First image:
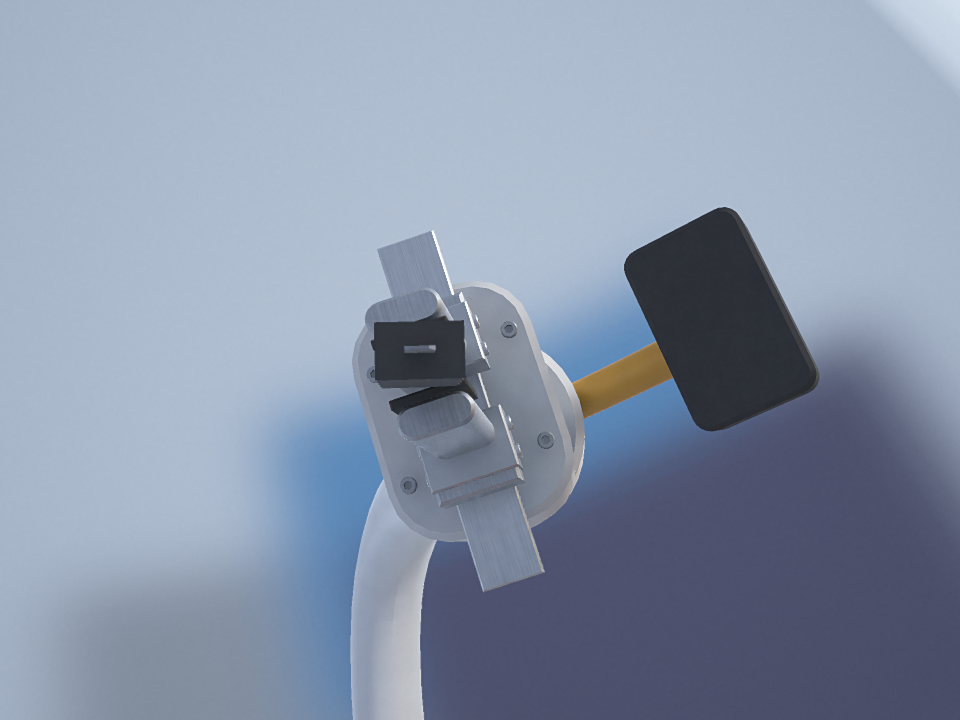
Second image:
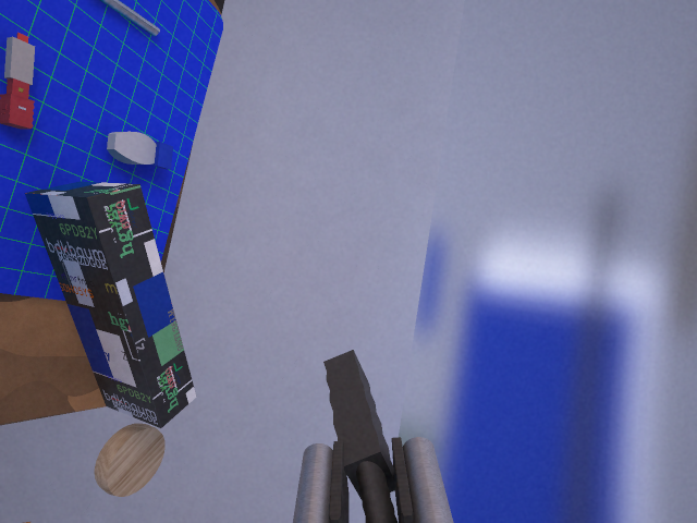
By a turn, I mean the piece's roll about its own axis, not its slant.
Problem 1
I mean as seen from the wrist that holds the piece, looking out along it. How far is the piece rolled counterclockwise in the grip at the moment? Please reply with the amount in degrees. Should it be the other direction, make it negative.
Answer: 15

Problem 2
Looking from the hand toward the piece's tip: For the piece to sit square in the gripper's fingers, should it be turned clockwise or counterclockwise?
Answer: Clockwise

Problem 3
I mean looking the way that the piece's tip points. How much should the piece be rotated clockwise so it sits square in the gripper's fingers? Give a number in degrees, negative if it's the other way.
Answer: 15

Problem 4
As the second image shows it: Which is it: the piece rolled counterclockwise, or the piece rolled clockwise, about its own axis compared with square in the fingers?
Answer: Counterclockwise
